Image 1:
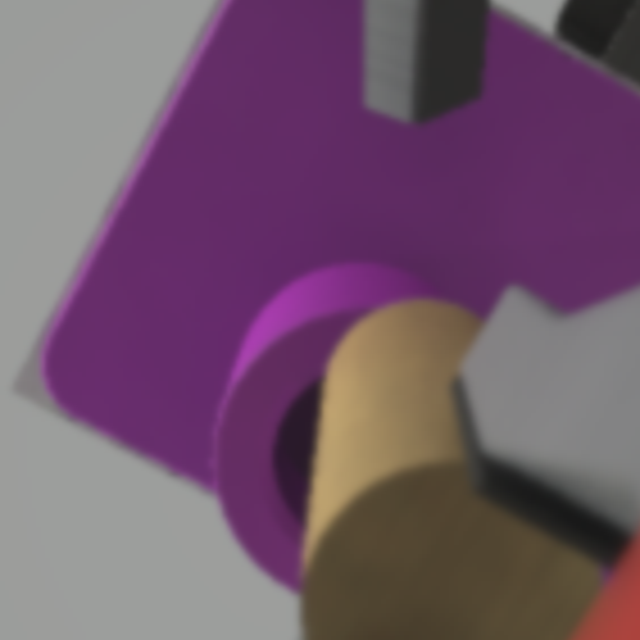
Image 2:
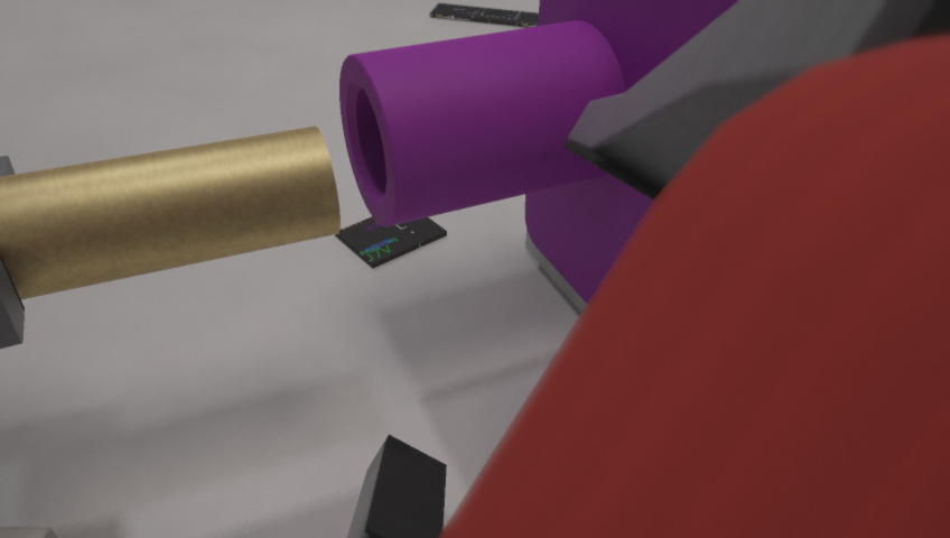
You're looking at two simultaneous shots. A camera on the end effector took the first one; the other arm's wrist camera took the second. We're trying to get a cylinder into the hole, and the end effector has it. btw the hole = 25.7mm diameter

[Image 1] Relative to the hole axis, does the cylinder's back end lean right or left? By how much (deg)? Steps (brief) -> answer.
Tip at [422, 396]
50 mm back along its center line: [436, 498]
If it were straight, that would be at [447, 480]
The difference has a component of 10.3 px left
At about 10.16 px/mm, that's 10.3 / 10.16 = 1.0 mm
Its back end leans asin(1.0 / 50) = 1° that way, so its tip points right
Final answer: left, 1 degree
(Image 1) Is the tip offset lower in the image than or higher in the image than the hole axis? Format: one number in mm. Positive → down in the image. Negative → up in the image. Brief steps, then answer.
Tip at [422, 396], hole at [368, 461]
Gap along the axis ≈ 13.6 mm
Pushed straight in, it lands at [417, 379]
Its miss has a component of 81.8 px up in the image
Scale that way ≈ 7.39 px/mm
Offset = 81.8 / 7.39 = 11.1 mm
Final answer: -11.1
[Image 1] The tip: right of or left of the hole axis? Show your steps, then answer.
Tip at [422, 396], hole at [368, 461]
Gap along the axis ≈ 13.6 mm
Pushed straight in, it lands at [417, 379]
Its miss has a component of 48.7 px right
Scale that way ≈ 7.5 px/mm
Offset = 48.7 / 7.5 = 6.5 mm
Final answer: right
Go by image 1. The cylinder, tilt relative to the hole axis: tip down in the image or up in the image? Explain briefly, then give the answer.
Tip at [422, 396]
50 mm back along its center line: [436, 498]
If it were straight, that would be at [447, 480]
The difference has a component of 18.4 px down in the image
At about 9.94 px/mm, that's 18.4 / 9.94 = 1.9 mm
Its back end leans asin(1.9 / 50) = 2° that way, so its tip points up in the image
Final answer: up
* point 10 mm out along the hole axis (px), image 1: [369, 477]
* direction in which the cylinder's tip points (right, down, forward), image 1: [-0.01, -0.22, 0.97]
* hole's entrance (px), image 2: [365, 143]
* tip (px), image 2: [325, 180]
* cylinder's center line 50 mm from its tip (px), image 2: [84, 225]
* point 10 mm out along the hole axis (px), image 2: [325, 150]
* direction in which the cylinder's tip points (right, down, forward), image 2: [0.92, -0.22, 0.32]
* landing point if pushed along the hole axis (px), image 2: [383, 168]
